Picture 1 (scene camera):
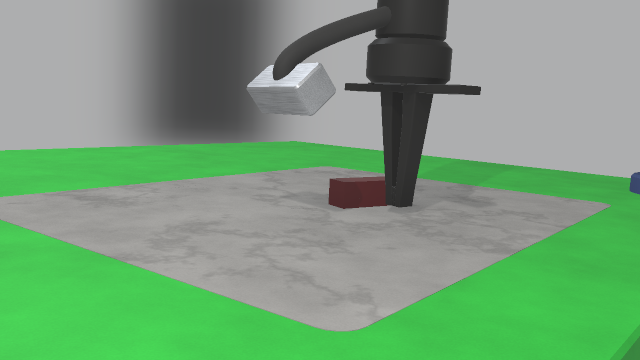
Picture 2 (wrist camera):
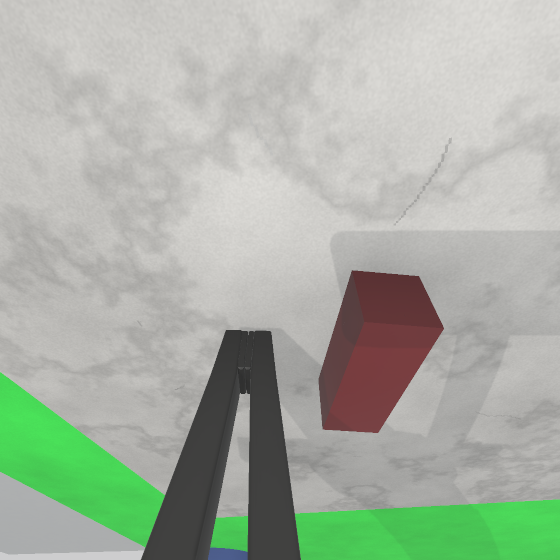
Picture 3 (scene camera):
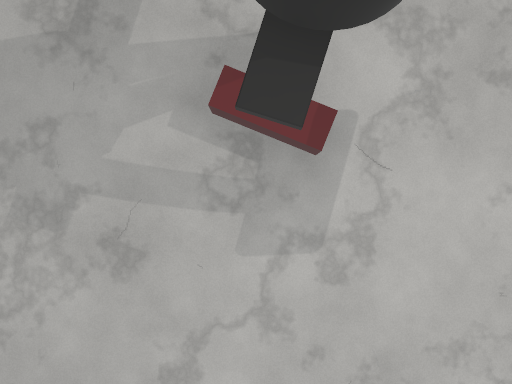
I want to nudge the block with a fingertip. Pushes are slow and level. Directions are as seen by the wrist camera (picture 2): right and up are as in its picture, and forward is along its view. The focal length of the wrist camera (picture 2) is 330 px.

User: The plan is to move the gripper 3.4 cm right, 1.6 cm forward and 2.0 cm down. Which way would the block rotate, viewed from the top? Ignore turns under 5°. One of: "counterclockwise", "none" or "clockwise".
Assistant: counterclockwise
